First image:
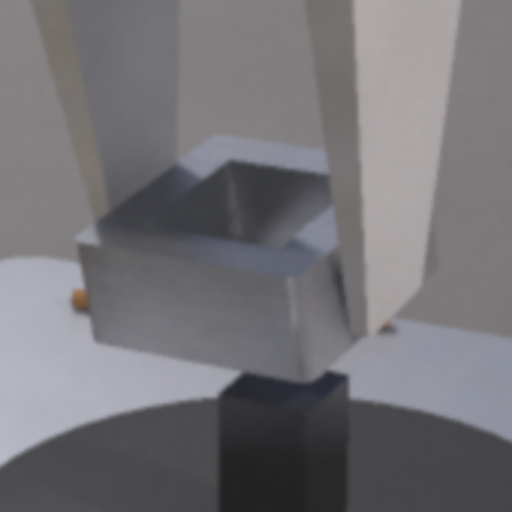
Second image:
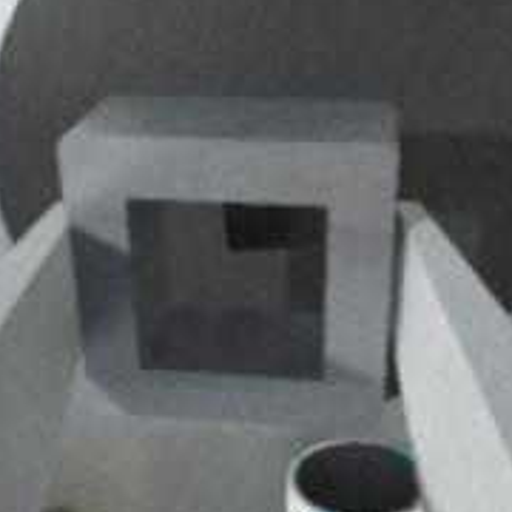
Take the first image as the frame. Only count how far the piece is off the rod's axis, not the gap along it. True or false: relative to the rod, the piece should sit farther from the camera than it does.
False
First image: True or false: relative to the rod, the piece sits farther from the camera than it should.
True
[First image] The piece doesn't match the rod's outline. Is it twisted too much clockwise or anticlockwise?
clockwise
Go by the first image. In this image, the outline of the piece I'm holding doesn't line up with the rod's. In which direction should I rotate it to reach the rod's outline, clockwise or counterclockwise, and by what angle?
Counterclockwise, 4.8°.
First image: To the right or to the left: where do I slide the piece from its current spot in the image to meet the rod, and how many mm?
To the right, 3 mm
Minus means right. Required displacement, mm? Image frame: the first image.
-3 mm
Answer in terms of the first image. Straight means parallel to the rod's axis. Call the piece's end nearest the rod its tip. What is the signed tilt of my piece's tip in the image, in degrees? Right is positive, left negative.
7.5°
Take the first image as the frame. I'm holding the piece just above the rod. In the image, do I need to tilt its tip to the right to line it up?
No
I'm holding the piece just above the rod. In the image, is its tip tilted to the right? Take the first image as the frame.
Yes
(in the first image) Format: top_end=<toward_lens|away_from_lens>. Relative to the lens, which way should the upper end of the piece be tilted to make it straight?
top_end=away_from_lens
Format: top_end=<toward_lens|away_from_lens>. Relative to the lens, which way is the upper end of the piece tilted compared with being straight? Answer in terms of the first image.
top_end=toward_lens
